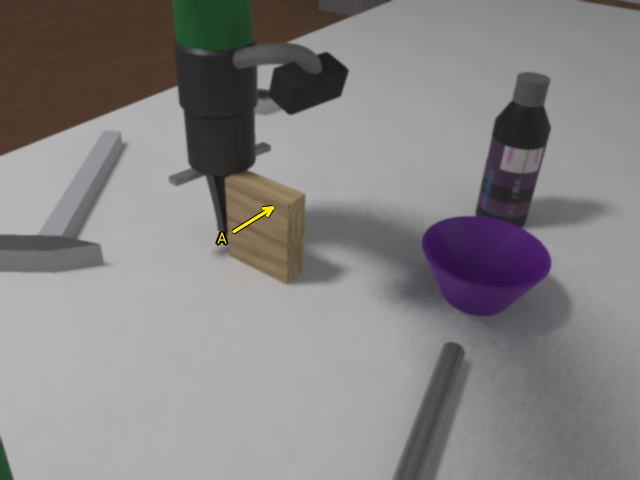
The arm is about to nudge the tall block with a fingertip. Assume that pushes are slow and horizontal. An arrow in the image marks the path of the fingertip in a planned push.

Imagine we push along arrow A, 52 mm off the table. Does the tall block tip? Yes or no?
Yes
